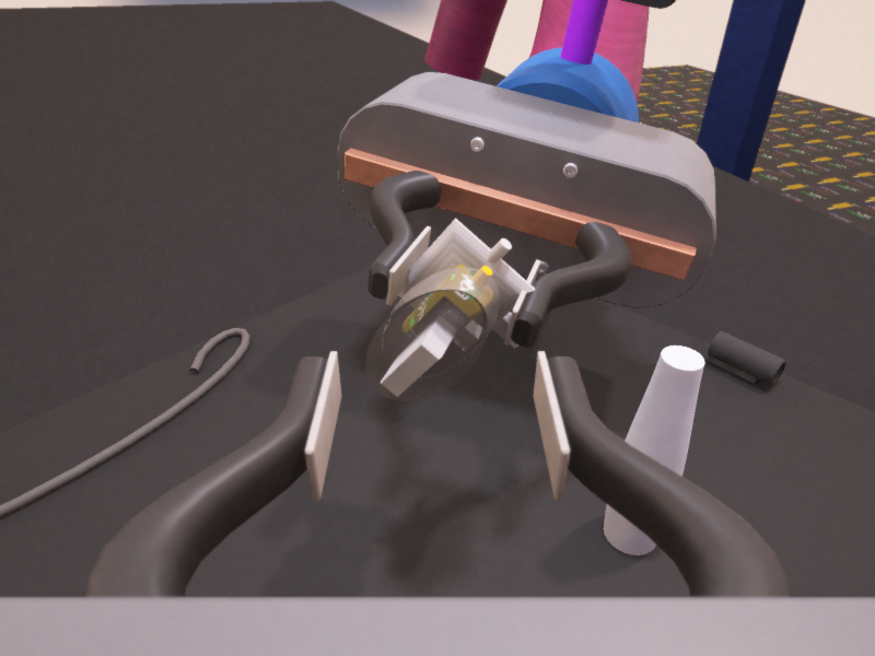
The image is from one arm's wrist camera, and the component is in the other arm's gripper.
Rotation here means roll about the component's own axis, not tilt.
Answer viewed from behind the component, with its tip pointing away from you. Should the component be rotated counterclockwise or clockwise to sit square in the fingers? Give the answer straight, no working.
Clockwise
